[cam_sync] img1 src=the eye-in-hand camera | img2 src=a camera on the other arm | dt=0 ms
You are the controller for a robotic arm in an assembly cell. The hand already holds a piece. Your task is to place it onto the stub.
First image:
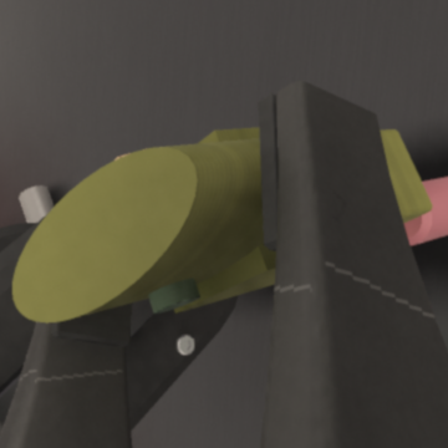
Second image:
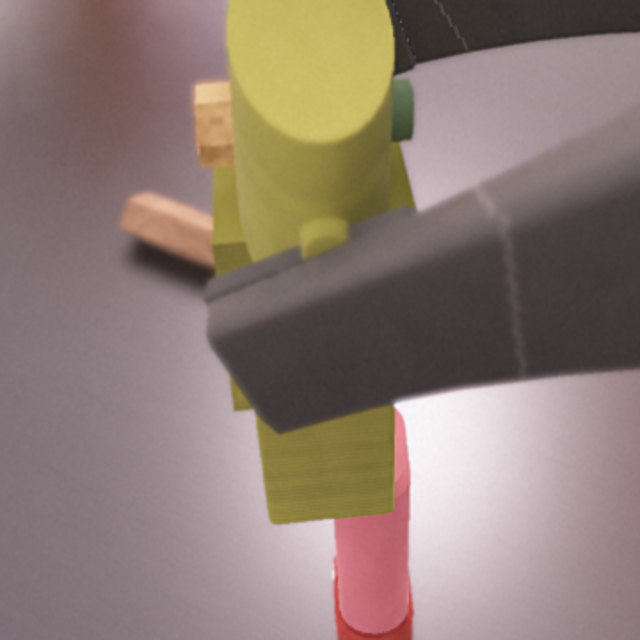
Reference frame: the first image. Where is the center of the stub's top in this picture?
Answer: [381, 223]

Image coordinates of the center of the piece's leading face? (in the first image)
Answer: [363, 194]

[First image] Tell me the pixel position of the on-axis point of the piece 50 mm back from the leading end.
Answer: [92, 245]

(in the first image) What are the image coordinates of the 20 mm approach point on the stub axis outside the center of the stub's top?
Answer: [297, 243]

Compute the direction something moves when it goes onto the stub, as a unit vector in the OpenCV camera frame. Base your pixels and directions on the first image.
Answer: [0.76, -0.05, 0.65]

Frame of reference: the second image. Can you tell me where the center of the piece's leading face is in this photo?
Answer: [323, 448]

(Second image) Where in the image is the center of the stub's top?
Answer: [369, 442]

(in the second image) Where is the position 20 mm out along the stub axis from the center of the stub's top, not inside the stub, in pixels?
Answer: [367, 304]

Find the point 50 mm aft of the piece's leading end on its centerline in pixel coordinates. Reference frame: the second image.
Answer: [307, 24]

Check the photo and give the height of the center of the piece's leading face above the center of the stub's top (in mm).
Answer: 0 mm

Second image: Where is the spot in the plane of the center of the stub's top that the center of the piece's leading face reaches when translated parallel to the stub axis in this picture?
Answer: [323, 451]

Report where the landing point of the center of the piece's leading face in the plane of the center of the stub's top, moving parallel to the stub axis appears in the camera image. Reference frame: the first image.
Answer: [365, 193]

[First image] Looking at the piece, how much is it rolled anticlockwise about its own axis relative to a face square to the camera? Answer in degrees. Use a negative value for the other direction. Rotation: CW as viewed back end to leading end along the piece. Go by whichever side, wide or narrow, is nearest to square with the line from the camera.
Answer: 13.6

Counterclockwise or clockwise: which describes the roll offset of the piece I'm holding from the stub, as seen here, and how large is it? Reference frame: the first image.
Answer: Counterclockwise, 3.8°.

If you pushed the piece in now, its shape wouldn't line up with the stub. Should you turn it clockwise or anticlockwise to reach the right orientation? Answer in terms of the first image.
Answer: Turn it clockwise.

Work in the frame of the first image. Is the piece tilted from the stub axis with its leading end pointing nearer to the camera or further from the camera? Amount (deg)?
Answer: 0.0°

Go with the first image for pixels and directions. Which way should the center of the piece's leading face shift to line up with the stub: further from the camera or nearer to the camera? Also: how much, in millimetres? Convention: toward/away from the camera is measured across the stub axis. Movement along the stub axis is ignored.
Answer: nearer, 2 mm

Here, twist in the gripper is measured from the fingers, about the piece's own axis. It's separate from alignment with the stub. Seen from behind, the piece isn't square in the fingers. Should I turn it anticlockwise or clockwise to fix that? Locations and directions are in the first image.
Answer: clockwise
